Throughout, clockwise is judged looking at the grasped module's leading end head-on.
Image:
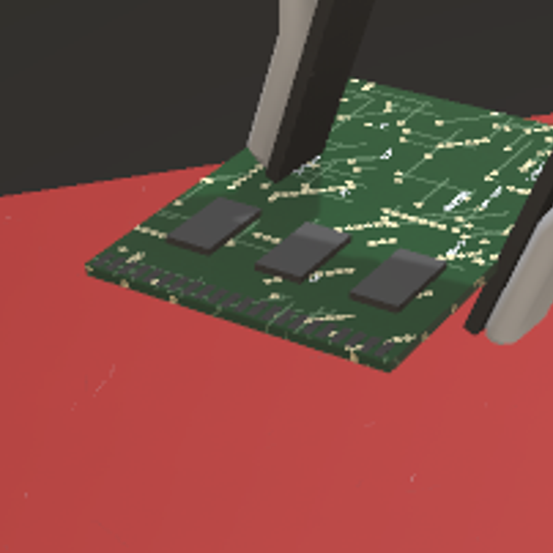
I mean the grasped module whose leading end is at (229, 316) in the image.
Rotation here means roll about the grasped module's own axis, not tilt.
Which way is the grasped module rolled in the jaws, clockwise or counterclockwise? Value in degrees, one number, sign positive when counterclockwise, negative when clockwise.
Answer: +19
